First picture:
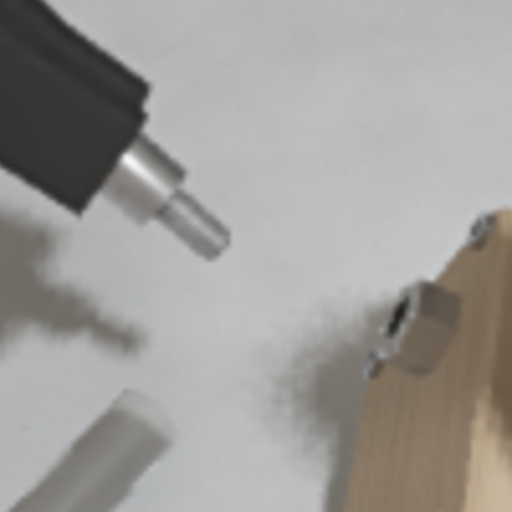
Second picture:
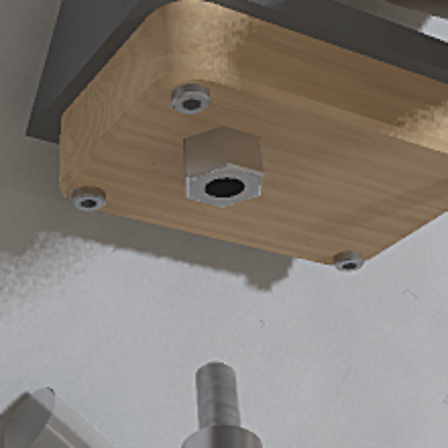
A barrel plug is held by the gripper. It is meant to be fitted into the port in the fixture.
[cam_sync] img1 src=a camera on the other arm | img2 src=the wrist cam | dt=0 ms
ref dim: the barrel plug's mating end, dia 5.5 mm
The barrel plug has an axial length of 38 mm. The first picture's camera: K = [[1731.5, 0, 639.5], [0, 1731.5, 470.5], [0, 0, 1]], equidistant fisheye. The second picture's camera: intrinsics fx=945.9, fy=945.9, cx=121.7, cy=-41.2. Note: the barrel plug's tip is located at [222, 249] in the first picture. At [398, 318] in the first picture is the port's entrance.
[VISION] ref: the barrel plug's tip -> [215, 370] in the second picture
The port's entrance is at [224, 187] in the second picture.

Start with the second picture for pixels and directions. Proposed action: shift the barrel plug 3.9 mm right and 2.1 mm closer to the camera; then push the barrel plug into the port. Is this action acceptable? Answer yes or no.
No. Tilt the barrel plug's tail end 16° farther from the camera, pivoting on its leading end. Then make that move, and guide it straight in.
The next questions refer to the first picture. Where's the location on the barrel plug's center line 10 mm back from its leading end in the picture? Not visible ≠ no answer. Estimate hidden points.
[168, 203]
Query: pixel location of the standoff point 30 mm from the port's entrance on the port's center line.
[204, 229]
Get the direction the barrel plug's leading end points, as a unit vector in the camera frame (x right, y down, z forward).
[0.67, 0.59, 0.44]
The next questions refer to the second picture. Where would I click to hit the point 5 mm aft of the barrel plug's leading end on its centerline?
[218, 404]
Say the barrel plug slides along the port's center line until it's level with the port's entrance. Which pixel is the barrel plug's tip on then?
[199, 196]
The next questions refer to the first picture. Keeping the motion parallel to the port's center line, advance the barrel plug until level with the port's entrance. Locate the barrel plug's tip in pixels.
[386, 324]
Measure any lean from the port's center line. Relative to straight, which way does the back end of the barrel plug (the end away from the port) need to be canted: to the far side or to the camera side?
Far side
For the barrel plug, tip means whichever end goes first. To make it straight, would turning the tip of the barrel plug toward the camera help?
Yes
